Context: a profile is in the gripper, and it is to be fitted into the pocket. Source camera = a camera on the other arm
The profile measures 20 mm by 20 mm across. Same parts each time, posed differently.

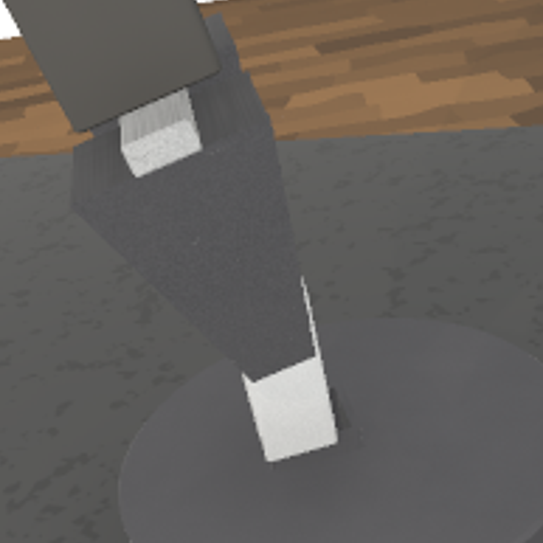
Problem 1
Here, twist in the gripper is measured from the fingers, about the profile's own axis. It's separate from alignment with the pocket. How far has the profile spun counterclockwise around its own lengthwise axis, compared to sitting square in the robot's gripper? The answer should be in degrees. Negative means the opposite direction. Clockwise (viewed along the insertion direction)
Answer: 2
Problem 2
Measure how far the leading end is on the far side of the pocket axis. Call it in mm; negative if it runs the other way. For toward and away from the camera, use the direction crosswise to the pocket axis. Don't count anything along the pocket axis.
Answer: -6.5
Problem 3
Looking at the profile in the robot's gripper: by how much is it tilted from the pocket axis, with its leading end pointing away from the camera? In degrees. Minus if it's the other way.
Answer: 2
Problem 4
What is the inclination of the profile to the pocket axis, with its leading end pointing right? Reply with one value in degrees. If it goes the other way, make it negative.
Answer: 1
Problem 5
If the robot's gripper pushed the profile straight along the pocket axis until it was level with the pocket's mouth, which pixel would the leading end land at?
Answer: (296, 432)

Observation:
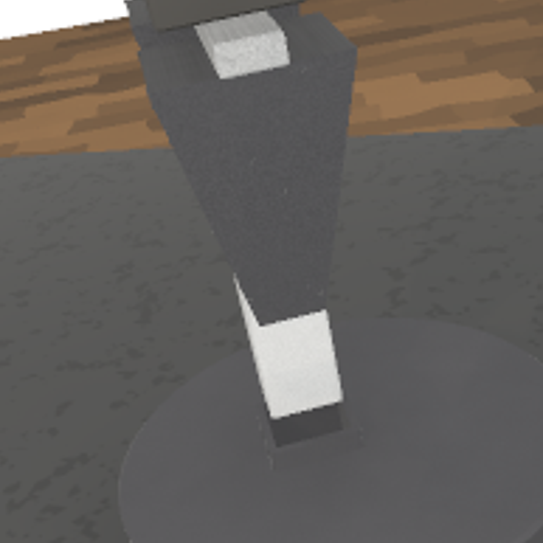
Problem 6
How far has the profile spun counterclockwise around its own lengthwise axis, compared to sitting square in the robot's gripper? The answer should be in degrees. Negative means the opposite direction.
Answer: 0
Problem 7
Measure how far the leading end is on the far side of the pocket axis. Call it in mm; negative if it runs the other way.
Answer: 0.0
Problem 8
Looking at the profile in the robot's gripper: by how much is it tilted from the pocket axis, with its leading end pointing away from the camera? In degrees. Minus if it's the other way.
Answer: 0
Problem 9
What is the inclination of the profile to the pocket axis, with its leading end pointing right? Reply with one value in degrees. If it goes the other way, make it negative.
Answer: 0
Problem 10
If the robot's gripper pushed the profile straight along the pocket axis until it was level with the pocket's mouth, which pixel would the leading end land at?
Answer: (306, 416)

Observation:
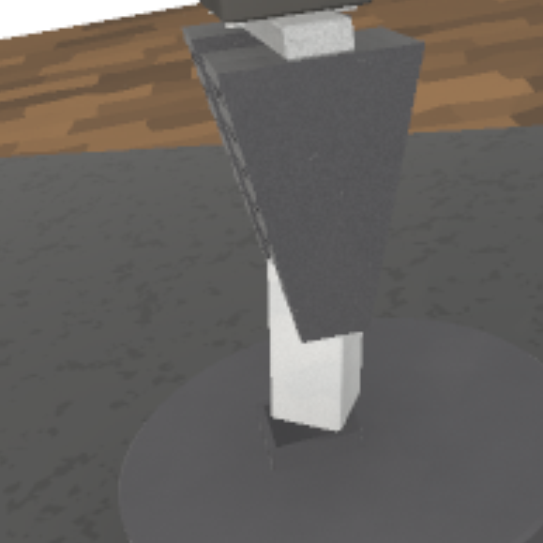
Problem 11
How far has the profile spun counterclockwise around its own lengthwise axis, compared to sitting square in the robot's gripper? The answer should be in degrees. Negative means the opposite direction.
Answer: -30
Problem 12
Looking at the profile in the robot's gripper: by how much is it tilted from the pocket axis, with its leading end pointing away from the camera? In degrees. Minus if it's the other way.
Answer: 4
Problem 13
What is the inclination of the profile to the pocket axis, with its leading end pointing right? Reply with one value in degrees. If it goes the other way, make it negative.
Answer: -10
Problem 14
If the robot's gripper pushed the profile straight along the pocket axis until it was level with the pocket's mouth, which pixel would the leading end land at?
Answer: (318, 414)

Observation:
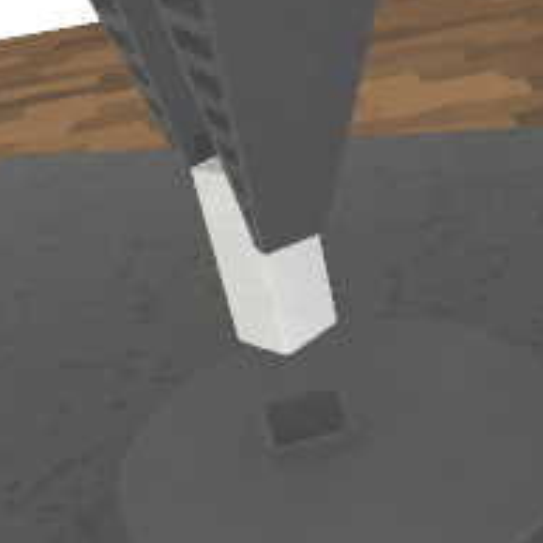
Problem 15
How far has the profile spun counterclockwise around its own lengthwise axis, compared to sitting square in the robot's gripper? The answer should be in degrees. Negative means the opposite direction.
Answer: 18
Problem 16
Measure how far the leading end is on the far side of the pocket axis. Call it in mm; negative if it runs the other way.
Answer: 4.7
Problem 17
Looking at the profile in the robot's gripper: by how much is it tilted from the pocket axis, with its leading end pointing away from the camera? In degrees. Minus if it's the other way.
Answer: -3
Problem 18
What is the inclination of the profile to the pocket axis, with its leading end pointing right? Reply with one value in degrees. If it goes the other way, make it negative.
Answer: 1
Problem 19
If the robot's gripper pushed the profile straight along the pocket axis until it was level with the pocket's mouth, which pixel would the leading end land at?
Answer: (304, 407)

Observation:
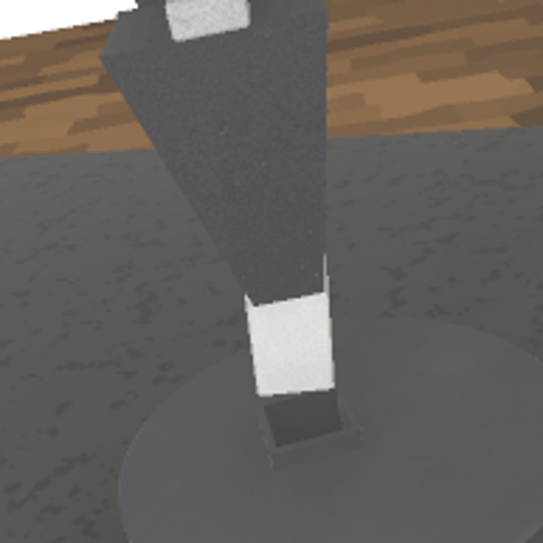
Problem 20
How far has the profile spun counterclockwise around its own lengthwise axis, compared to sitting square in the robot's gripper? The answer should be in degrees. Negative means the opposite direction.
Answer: 0
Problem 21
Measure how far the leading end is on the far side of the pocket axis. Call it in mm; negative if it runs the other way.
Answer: -4.2
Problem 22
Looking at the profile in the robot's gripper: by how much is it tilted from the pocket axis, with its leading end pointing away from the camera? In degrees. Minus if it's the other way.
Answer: 5
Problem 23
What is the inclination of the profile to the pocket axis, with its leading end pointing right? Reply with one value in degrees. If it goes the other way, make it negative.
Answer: -5
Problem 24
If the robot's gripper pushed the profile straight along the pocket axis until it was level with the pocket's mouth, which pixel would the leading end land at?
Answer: (306, 425)

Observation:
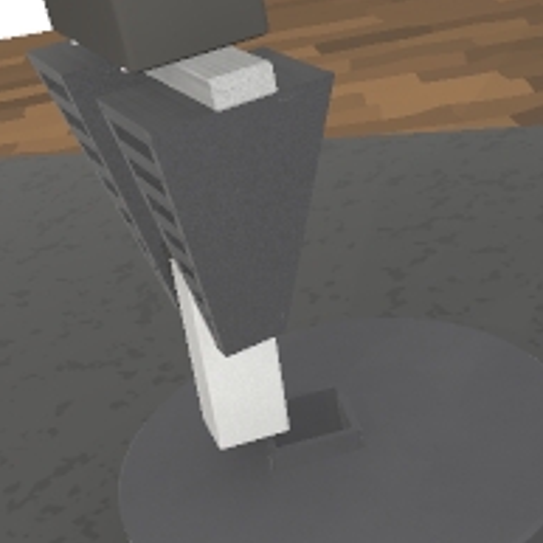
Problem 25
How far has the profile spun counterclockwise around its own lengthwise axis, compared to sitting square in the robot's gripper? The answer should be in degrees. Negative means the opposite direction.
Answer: -8
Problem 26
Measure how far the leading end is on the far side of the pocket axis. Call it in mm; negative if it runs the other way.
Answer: -0.4
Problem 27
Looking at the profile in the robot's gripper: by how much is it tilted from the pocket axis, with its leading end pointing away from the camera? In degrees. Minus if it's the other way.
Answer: -5
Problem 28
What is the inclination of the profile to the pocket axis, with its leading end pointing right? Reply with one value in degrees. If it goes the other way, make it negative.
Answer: -4
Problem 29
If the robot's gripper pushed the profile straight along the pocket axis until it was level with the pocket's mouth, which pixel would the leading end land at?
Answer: (247, 431)

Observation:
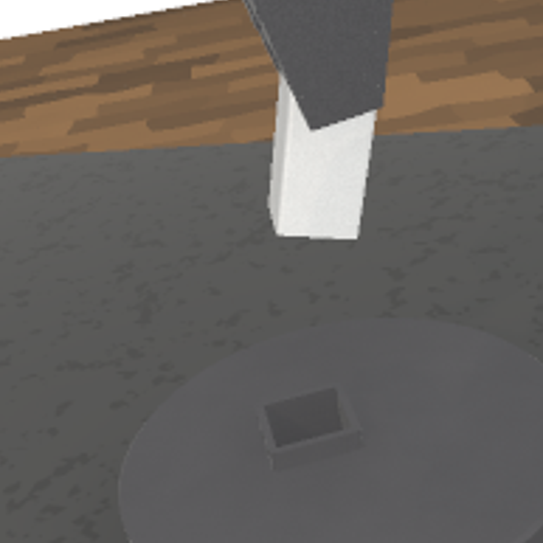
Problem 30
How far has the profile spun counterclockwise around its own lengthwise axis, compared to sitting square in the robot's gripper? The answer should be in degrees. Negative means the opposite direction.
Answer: -6
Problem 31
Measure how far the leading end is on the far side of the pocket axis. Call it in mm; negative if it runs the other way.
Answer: 1.3
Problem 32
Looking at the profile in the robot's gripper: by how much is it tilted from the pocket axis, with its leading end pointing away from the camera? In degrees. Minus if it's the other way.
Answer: -1
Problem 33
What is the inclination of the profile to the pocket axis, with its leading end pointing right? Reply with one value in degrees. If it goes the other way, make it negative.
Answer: -16
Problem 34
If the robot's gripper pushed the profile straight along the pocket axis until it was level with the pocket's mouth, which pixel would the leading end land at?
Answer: (346, 405)

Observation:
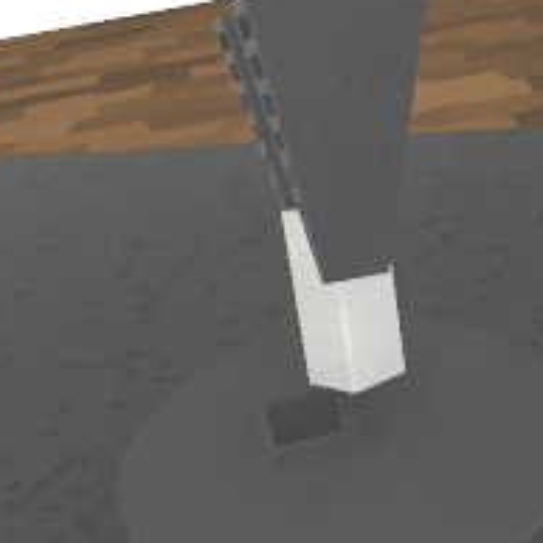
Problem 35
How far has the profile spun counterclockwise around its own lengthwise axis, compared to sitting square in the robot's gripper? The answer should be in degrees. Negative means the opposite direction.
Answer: 31
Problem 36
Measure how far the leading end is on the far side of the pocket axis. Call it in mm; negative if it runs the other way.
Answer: 3.4
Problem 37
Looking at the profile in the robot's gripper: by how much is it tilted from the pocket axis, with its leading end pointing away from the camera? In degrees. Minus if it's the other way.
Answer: -16
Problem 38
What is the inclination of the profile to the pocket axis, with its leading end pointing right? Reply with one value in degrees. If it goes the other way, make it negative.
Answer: -2
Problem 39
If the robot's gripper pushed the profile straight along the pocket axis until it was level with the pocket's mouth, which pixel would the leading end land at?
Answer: (361, 398)
